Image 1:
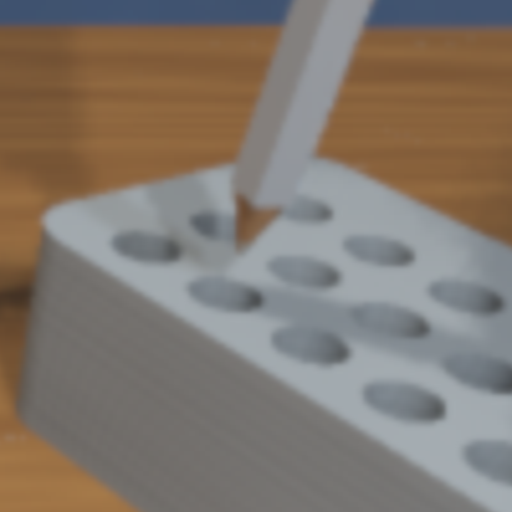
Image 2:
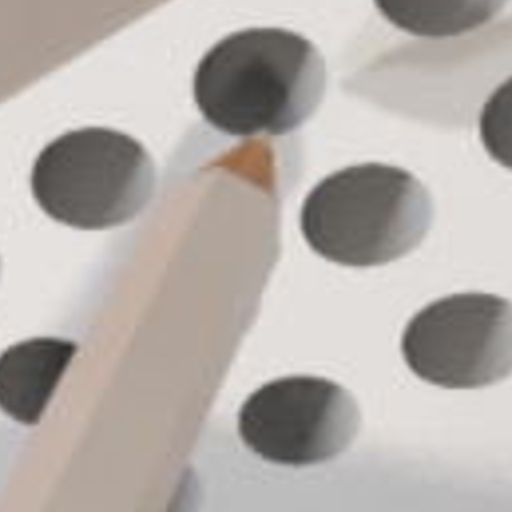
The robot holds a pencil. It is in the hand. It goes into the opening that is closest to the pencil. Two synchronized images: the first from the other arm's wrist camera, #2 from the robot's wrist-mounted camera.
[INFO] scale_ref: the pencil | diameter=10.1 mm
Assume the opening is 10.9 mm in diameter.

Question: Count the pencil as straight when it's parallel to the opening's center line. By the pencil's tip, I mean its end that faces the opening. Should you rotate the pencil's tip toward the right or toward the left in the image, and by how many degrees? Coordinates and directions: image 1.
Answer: Toward the right, 6°
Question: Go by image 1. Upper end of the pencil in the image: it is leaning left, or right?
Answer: right
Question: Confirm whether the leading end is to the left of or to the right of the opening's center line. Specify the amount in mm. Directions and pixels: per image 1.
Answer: right, 0.9 mm
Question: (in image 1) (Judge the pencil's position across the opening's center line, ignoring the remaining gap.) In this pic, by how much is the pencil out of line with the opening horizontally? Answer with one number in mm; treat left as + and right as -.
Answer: -0.9 mm
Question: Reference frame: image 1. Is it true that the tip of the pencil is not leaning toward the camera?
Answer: Yes
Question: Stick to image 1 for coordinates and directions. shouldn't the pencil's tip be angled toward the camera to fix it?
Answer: yes
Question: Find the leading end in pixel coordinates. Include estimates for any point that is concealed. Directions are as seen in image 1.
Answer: [239, 252]
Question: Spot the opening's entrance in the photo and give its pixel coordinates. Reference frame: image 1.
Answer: [225, 294]
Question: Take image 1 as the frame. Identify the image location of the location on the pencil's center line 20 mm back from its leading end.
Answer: [278, 148]
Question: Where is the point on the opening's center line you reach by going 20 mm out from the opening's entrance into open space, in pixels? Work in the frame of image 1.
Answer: [250, 167]
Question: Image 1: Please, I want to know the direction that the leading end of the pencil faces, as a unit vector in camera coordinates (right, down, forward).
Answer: [-0.09, 0.70, 0.71]
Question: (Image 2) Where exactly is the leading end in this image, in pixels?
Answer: [264, 134]
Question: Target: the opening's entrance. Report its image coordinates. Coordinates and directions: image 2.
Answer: [259, 83]
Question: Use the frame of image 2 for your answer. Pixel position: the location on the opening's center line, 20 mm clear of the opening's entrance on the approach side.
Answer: [282, 211]
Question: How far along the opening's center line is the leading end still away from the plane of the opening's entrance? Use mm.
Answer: 6.9 mm
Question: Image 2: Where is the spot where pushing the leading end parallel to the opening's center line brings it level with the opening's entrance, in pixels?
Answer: [257, 92]
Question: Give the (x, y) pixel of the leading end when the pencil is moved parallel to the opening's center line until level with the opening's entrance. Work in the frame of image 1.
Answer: [231, 295]
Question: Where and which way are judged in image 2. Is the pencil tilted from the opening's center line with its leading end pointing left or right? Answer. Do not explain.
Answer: right
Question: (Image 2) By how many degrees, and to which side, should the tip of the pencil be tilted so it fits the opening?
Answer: 18° to the left
